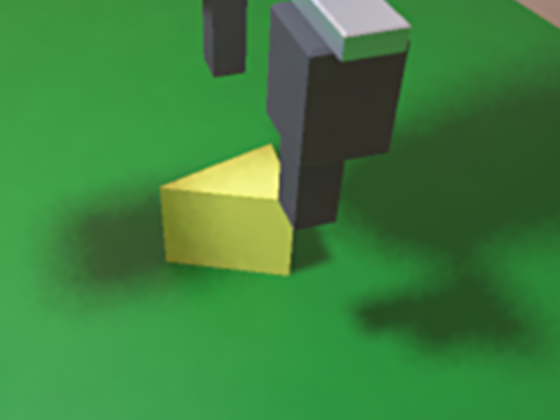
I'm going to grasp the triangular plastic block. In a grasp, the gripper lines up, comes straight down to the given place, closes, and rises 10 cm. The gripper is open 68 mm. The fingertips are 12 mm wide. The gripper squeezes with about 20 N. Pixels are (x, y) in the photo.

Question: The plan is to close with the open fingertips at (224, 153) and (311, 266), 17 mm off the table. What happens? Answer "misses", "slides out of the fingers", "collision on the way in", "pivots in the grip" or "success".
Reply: success
